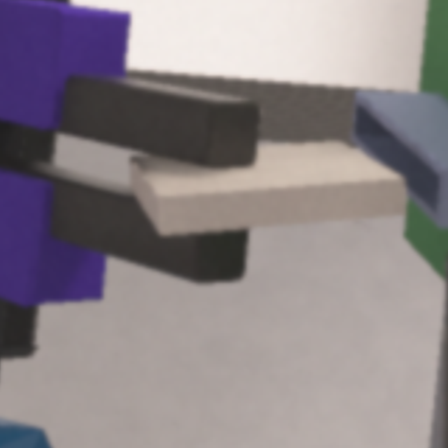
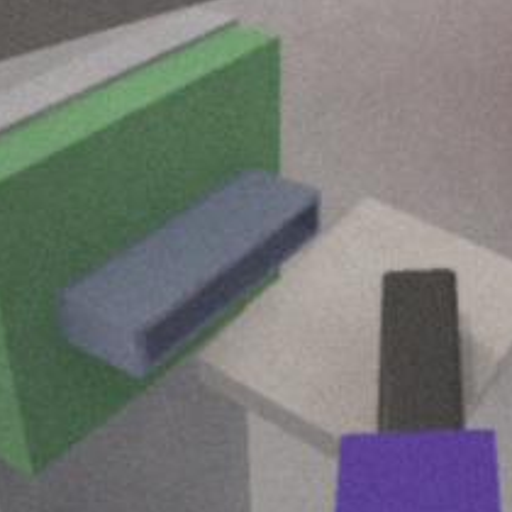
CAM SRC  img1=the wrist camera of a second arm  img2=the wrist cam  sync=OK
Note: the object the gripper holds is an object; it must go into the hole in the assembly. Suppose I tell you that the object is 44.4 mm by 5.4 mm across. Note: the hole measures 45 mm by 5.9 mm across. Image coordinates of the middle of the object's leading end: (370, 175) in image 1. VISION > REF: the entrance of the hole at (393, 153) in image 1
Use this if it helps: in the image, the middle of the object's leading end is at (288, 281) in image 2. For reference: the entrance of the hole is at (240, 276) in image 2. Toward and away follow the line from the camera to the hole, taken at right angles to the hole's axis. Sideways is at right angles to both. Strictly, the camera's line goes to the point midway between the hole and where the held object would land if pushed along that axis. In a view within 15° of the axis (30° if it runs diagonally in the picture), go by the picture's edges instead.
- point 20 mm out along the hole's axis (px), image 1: (273, 151)
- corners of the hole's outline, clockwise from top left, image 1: (356, 101), (440, 175), (436, 214), (353, 134)
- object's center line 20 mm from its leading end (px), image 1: (245, 184)
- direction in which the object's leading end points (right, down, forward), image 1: [0.98, -0.03, 0.21]
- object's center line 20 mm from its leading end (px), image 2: (397, 336)
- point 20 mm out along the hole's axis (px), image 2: (352, 318)
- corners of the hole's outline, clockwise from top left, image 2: (144, 333), (316, 200), (316, 230), (148, 366)
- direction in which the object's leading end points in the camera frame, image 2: [-0.82, -0.31, 0.48]
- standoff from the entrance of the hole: 5 mm
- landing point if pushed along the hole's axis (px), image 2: (260, 271)
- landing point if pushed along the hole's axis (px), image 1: (402, 175)
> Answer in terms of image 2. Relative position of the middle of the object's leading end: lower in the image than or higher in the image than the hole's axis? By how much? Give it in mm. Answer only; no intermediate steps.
2 mm higher
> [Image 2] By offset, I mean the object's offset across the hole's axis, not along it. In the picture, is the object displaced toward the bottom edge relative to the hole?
No
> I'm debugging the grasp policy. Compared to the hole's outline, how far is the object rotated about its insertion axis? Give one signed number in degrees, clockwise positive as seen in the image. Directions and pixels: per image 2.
-8.7°
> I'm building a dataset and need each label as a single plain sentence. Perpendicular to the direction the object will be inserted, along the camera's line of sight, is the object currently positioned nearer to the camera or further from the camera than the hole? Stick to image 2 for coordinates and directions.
It is positioned further from the camera.
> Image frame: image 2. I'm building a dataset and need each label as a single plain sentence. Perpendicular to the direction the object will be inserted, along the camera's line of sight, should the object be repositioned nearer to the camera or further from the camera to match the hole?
It should be repositioned nearer to the camera.
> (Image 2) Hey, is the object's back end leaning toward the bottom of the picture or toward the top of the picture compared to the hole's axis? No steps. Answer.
down
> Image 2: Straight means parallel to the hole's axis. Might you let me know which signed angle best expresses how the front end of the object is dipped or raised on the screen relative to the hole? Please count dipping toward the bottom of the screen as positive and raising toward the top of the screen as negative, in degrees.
-6.6°
